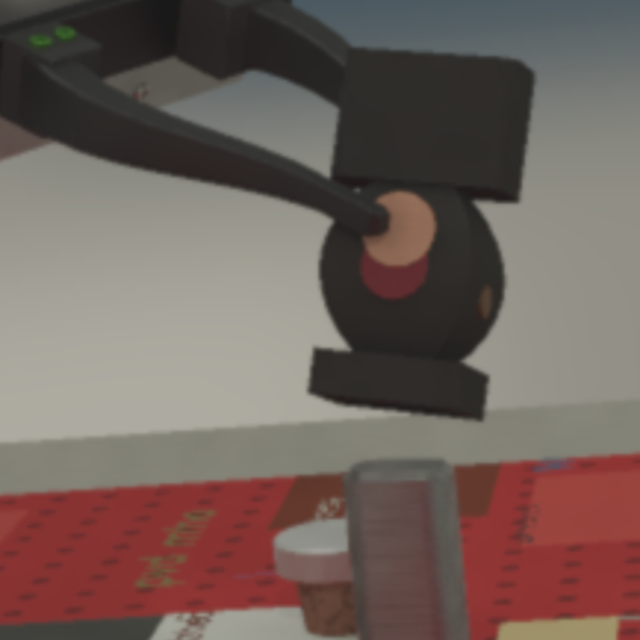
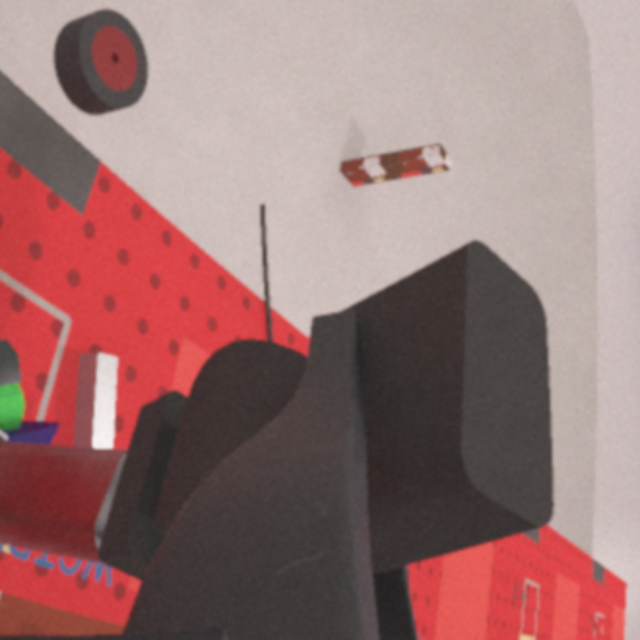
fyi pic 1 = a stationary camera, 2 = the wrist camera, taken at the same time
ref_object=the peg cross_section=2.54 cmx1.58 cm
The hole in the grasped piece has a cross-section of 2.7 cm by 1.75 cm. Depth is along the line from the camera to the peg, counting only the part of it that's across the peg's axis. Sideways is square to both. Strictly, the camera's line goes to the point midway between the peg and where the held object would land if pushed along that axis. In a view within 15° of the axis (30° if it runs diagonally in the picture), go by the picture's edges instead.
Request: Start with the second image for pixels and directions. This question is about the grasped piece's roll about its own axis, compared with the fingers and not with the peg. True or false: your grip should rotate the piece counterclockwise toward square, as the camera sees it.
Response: False
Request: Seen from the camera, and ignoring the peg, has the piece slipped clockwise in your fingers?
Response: No
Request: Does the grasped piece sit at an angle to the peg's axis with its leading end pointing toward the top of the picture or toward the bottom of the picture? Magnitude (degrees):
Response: 14° down
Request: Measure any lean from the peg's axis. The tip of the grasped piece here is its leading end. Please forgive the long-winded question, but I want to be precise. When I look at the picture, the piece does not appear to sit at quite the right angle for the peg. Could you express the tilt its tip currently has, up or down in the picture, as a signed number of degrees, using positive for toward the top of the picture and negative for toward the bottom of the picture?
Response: -14°
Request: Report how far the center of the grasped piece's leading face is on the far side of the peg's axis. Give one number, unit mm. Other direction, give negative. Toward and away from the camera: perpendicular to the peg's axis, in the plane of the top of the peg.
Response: -4
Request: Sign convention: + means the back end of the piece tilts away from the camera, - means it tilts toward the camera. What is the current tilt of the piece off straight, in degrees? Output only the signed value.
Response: -15
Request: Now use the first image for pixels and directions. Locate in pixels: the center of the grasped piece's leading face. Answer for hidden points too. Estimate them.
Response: (396, 407)
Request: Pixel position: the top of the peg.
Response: (397, 464)
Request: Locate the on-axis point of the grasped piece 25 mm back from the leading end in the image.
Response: (410, 299)
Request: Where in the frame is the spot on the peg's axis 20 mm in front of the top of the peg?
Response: (389, 378)
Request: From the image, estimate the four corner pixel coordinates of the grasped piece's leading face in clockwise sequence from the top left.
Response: (304, 392), (456, 409), (485, 422), (338, 405)
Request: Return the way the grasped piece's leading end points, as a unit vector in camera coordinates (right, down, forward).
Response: [-0.13, 0.98, -0.13]
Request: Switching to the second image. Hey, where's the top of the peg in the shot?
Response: (137, 508)
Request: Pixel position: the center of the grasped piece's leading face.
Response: (171, 505)
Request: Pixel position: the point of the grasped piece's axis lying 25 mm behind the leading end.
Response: (252, 477)
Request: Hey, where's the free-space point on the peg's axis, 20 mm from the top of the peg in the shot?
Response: (212, 515)
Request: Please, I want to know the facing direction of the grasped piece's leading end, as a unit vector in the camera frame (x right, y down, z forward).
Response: [-0.72, 0.46, 0.51]
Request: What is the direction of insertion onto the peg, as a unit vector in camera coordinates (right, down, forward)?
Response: [-0.89, 0.16, 0.44]
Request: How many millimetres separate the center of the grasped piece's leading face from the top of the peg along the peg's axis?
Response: 12 mm
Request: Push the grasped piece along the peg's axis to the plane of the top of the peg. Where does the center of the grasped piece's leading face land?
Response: (126, 501)
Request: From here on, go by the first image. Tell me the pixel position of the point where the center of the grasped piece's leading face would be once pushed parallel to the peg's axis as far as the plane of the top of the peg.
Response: (401, 460)
